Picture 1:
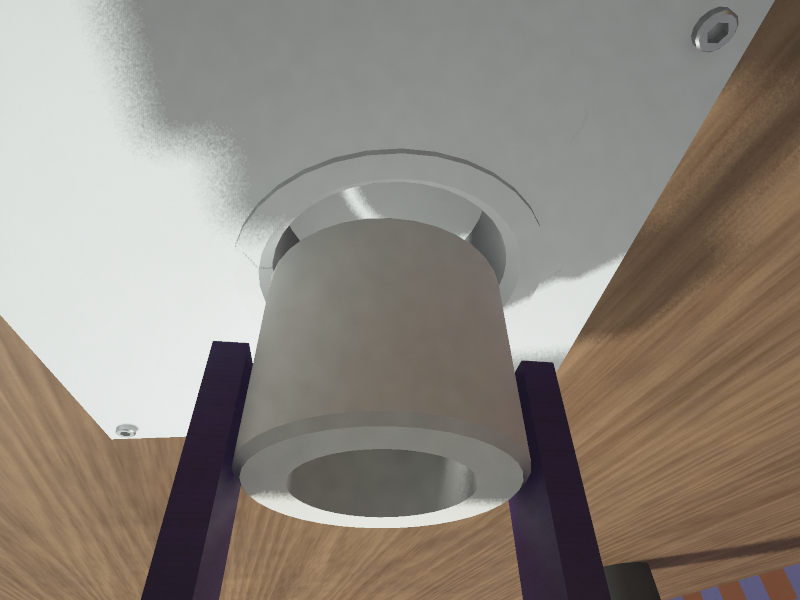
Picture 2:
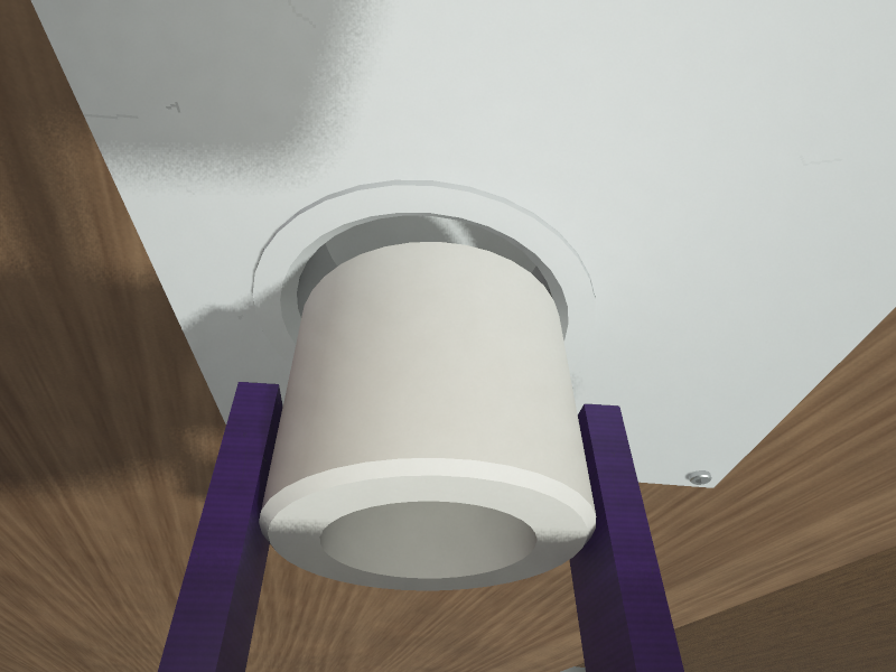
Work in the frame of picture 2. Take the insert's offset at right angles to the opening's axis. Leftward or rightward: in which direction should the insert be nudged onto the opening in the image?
Leftward
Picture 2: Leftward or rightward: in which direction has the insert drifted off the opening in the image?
Rightward
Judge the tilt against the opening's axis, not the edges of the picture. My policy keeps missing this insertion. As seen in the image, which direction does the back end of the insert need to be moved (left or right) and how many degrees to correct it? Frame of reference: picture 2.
Left, 3 degrees
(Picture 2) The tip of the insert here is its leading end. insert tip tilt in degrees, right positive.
-3
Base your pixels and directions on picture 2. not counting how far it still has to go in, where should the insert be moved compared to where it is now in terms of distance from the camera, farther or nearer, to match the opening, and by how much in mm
farther, 1.3 mm
